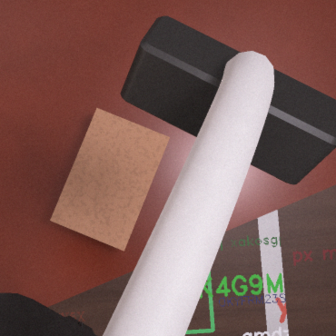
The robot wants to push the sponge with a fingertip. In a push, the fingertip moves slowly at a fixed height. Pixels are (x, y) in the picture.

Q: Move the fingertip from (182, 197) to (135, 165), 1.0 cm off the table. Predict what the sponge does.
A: It slides, and turns counterclockwise by about 20° (seen from above).

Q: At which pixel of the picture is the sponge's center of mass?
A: (110, 179)

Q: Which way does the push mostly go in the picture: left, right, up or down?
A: left
